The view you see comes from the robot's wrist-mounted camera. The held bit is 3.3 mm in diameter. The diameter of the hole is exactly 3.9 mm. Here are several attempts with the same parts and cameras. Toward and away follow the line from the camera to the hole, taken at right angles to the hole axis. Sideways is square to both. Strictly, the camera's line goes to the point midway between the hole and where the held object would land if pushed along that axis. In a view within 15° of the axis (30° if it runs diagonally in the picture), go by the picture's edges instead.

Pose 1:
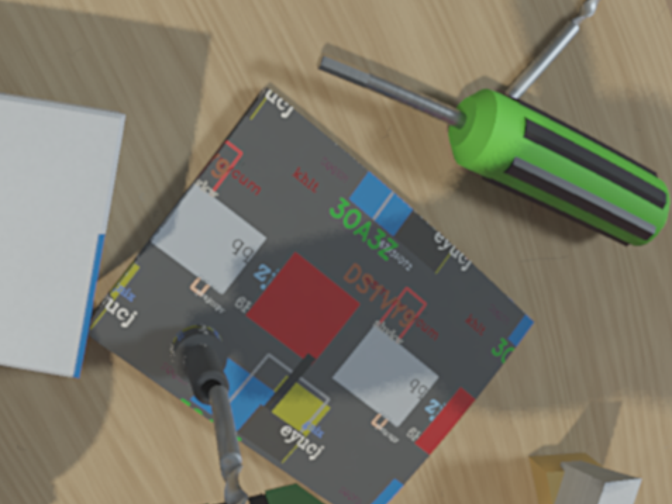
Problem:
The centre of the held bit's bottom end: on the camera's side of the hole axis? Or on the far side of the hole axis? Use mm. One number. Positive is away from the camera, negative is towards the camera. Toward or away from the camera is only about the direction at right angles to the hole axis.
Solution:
0.5
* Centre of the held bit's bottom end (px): [218, 393]
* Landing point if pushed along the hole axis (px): [217, 389]
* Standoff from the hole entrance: 1.7 mm

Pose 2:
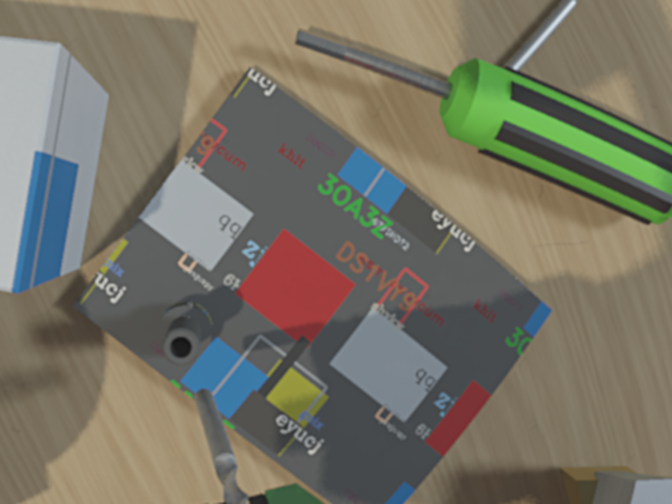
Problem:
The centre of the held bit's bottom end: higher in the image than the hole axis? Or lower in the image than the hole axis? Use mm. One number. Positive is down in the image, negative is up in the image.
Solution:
8.5
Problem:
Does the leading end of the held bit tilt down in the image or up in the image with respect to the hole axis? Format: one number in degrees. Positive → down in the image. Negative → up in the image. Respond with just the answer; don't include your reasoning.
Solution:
-8
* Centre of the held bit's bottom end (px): [203, 396]
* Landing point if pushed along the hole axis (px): [203, 395]
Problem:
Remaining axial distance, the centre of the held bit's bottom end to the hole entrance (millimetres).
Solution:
Hard to tell when looking along the axis: about 0 to 12 mm. A side view would help.

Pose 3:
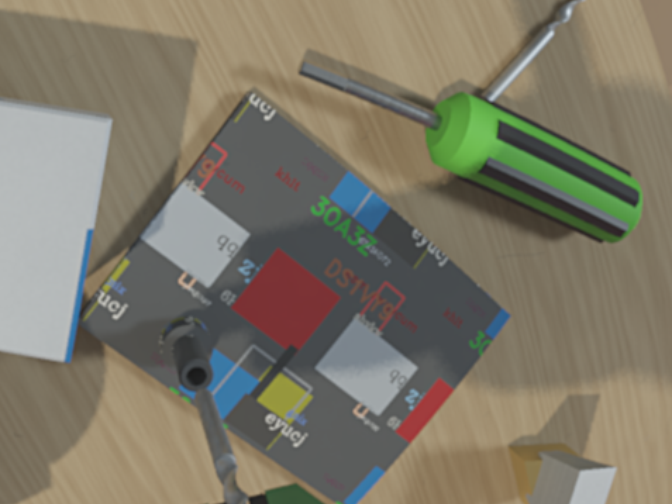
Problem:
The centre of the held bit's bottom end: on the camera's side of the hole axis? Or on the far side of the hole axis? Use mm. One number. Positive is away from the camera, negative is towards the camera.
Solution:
0.0
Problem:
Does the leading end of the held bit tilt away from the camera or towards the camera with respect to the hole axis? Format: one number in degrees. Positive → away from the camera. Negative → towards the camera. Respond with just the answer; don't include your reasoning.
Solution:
0
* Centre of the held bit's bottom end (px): [203, 396]
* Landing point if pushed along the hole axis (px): [196, 376]
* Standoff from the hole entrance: 9.7 mm

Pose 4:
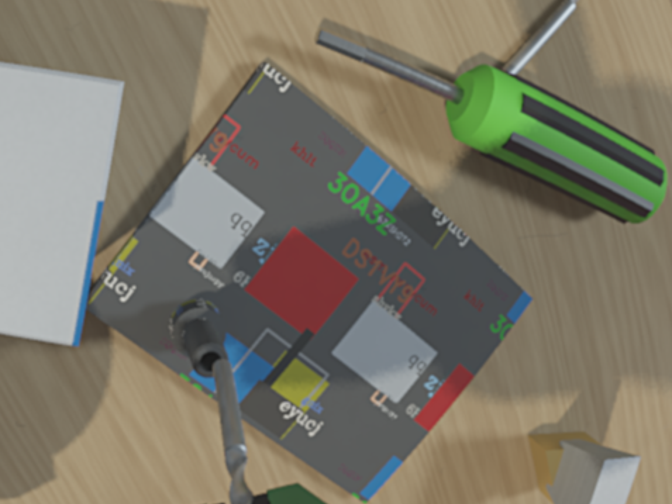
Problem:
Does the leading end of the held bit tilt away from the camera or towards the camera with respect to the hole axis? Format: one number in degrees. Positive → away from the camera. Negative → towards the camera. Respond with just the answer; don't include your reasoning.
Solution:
-6
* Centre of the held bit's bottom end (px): [222, 366]
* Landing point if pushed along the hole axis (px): [218, 359]
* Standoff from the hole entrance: 3.6 mm

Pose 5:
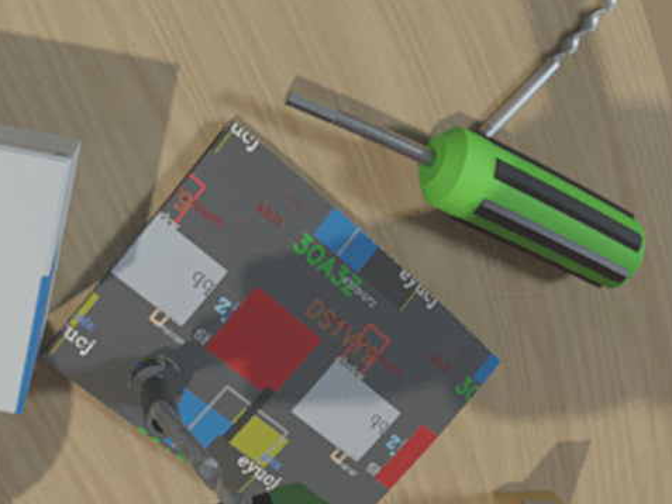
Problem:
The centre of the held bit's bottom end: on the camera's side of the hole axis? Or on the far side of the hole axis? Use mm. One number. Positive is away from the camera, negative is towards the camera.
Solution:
-3.6
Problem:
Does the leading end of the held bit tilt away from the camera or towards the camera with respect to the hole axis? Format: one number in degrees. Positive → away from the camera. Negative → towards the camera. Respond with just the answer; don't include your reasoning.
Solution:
1
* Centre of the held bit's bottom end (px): [159, 408]
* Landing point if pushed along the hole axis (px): [158, 405]
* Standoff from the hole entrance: 1.5 mm

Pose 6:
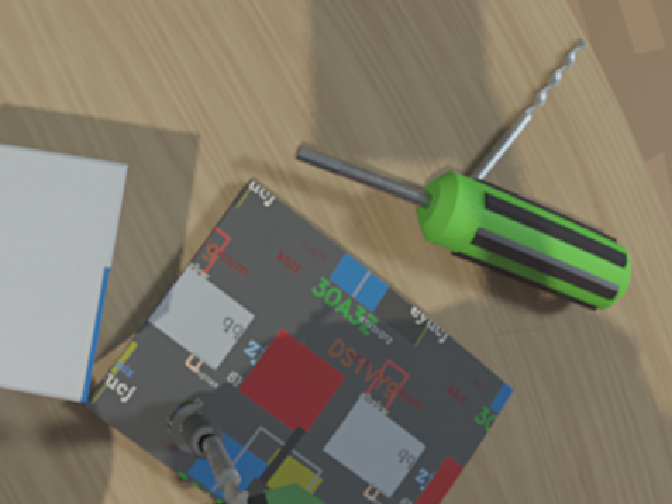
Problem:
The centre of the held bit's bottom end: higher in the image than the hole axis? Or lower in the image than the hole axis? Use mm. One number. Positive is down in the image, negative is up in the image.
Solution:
-1.0
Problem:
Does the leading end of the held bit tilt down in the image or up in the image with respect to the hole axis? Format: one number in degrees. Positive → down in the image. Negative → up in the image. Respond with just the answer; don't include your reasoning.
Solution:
0
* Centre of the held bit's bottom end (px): [212, 445]
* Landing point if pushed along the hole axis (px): [206, 438]
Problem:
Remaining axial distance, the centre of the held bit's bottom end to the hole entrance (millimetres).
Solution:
Hard to tell when looking along the axis: about 4 to 19 mm. A side view would help.
